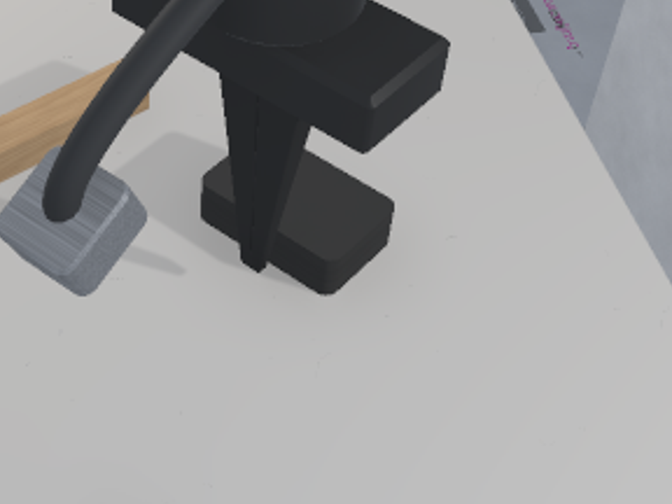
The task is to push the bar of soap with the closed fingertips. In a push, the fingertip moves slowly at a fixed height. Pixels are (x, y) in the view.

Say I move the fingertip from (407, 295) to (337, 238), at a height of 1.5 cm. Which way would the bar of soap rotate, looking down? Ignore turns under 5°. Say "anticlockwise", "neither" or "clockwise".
neither
